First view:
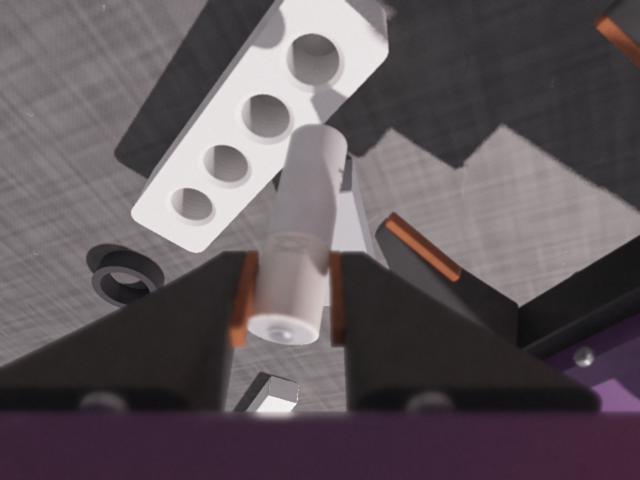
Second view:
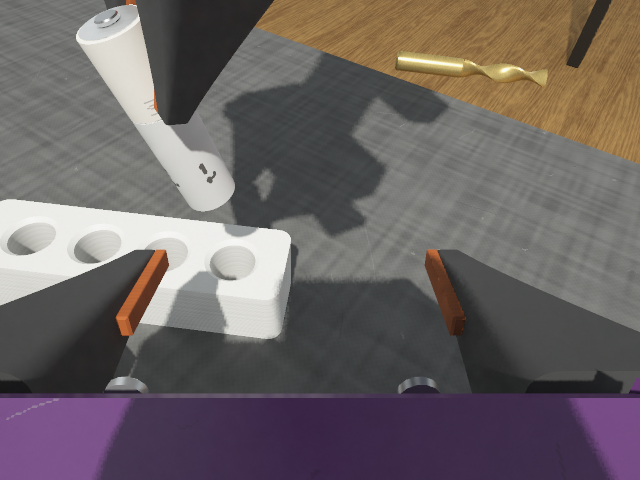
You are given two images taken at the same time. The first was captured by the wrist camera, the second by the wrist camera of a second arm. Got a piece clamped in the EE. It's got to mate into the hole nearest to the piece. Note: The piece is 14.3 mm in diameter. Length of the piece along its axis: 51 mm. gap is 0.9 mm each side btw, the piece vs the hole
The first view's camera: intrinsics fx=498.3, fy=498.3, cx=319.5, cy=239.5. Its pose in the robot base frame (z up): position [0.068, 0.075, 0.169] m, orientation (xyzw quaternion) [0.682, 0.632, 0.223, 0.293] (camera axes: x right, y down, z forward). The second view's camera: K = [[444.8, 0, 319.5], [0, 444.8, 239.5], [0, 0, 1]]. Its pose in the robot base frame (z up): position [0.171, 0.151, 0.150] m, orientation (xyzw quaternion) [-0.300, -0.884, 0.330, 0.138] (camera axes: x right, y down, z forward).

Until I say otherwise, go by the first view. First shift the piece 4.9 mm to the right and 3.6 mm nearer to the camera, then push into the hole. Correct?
Not yet. That move goes the wrong way. Swing the piece's tail end 2.2° to the right and 15.6° nearer to the camera, pivoting on its tip. Move the piece 4.9 mm to the left and 3.6 mm nearer to the camera. Then slide it straight in.
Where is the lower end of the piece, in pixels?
(318, 143)
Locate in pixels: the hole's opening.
(312, 62)
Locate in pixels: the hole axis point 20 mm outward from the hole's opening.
(306, 94)
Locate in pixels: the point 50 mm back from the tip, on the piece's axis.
(282, 332)
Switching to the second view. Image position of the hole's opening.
(232, 259)
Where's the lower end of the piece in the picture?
(211, 192)
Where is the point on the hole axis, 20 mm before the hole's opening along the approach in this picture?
(225, 219)
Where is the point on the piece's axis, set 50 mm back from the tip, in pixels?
(108, 22)
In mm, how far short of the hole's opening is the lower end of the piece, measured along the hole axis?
37.0 mm
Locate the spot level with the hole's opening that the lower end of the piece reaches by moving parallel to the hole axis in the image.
(226, 272)
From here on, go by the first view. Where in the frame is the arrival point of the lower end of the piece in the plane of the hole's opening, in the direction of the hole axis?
(326, 77)
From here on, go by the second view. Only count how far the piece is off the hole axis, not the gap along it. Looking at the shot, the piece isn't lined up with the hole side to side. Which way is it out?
Left
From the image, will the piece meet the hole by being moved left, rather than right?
No
